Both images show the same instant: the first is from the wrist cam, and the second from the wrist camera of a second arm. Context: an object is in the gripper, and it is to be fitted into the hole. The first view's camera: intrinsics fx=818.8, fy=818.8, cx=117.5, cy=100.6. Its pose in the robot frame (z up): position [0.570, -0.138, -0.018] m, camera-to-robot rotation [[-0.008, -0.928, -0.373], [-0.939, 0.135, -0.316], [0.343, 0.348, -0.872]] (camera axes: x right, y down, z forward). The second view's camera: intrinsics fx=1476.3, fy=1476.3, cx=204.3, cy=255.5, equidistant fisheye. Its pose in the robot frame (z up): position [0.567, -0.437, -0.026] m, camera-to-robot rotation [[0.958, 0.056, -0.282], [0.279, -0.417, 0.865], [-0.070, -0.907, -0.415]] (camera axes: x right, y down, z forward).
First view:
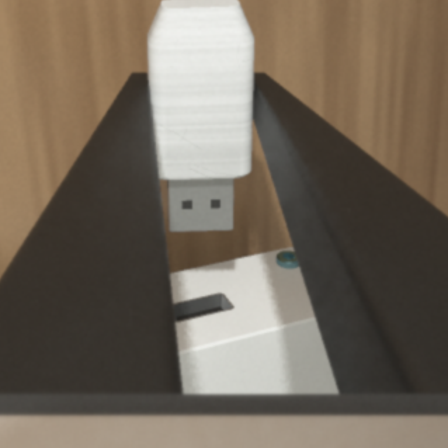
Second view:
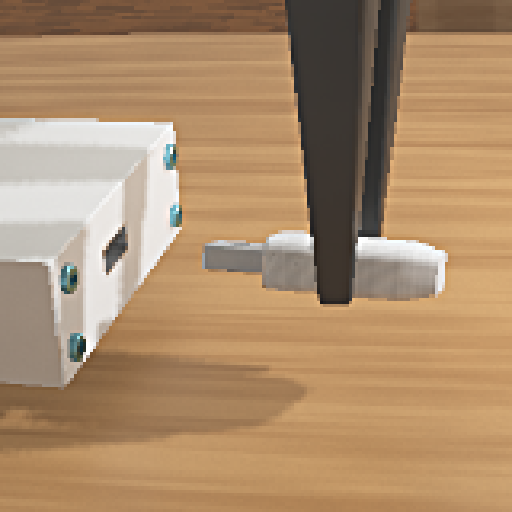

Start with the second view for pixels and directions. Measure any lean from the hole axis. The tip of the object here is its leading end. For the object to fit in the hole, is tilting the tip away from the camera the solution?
Yes
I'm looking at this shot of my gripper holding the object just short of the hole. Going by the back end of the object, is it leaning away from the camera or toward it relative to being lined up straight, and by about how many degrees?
Away from the camera, 1.7°
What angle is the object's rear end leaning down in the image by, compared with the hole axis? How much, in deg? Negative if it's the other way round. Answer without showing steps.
1.4
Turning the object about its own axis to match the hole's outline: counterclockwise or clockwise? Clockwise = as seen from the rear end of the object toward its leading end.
counterclockwise
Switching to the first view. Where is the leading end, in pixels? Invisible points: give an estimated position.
(200, 225)
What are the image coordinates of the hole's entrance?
(198, 307)
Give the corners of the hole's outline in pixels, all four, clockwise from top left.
(164, 307), (221, 293), (232, 307), (174, 321)
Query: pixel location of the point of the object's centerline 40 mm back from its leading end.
(200, 21)
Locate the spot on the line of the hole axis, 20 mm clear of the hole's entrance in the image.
(201, 219)
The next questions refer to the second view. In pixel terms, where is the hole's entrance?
(115, 249)
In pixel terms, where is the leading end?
(210, 254)
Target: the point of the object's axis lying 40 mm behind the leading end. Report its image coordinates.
(423, 271)
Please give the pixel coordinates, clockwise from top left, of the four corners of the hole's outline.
(125, 223), (127, 247), (105, 275), (103, 250)
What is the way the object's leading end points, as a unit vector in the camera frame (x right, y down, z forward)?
[-0.96, -0.08, 0.25]
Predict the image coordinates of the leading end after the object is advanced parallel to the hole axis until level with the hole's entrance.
(116, 248)
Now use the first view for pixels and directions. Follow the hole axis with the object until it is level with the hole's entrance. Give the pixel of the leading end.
(197, 307)
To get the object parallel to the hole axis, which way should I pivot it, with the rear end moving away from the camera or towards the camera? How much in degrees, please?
towards, 1.4°
